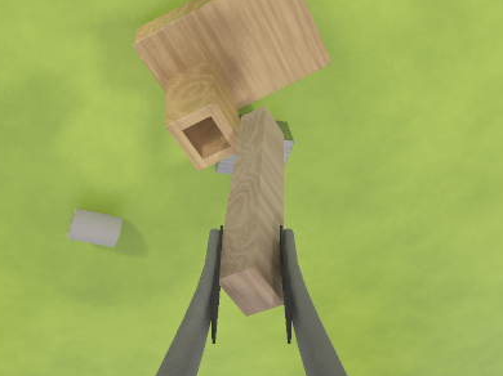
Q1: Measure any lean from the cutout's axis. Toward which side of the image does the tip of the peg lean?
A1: Right

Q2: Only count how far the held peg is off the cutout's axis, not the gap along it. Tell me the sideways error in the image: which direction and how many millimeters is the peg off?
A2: Right, 27.2 mm

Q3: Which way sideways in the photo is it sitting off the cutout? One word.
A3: right

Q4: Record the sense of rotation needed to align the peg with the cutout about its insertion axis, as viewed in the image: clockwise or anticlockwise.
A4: clockwise

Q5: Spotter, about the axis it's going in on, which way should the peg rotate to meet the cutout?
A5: Clockwise

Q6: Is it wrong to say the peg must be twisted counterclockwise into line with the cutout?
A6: Yes

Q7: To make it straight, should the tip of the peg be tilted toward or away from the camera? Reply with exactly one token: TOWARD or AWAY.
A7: TOWARD

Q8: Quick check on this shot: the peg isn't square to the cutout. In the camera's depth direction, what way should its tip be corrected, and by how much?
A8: Toward the camera, 4°

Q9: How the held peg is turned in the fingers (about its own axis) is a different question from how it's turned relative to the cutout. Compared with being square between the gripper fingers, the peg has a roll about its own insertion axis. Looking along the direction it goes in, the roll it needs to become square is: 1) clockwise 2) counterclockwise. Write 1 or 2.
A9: 1

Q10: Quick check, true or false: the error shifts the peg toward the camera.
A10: True
